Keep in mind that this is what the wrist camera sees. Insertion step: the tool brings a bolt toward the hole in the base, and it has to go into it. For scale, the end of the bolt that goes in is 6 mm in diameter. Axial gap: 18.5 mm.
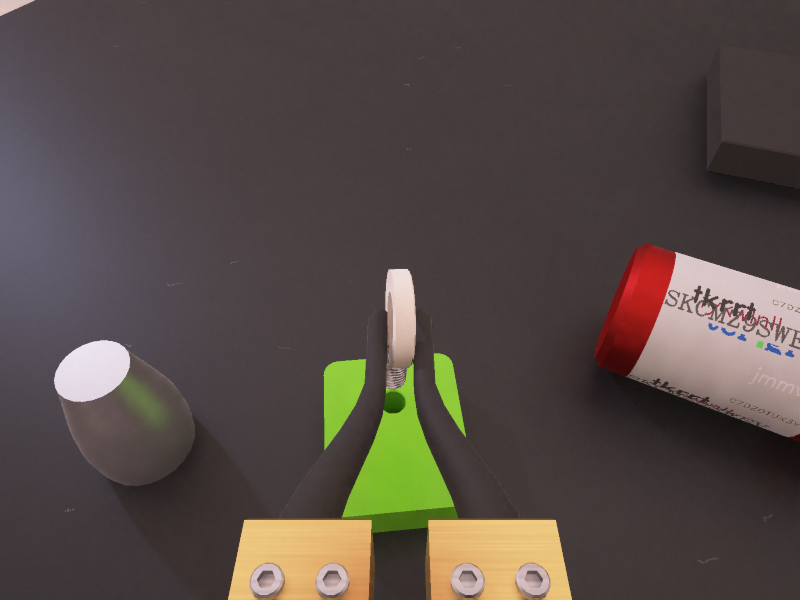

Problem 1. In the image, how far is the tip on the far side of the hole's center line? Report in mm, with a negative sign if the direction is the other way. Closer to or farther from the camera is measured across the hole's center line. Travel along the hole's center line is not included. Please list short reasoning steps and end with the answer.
Tip at (392, 378), hole at (393, 401)
Gap along the axis ≈ 18.5 mm
Pushed straight in, it lands at (393, 418)
Its miss has a component of 16.8 px toward the camera
Scale that way ≈ 3.63 px/mm
Offset = 16.8 / 3.63 = 4.6 mm
=> -4.6
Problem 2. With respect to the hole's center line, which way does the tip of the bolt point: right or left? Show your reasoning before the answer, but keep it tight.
Tip at (392, 378)
20 mm back along its center line: (399, 319)
If it were straight, that would be at (391, 324)
The difference has a component of 8.2 px right
At about 5.19 px/mm, that's 8.2 / 5.19 = 1.6 mm
Its rear end leans asin(1.6 / 20) = 5° that way, so its tip points left
=> Left
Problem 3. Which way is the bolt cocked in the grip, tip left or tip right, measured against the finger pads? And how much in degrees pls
4° left
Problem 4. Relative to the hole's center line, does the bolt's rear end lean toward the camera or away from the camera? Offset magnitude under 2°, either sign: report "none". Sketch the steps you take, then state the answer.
Tip at (392, 378)
20 mm back along its center line: (399, 319)
If it were straight, that would be at (391, 324)
The difference has a component of 4.8 px away from the camera
At about 4.15 px/mm, that's 4.8 / 4.15 = 1.2 mm
Its rear end leans asin(1.2 / 20) = 3° that way, so its tip points toward the camera
=> Away
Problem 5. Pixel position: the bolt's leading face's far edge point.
(392, 368)
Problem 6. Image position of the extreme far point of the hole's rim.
(392, 390)
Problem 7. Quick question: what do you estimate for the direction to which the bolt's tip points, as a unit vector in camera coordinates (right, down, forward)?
[-0.08, 0.67, 0.73]
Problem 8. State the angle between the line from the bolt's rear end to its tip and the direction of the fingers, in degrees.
86
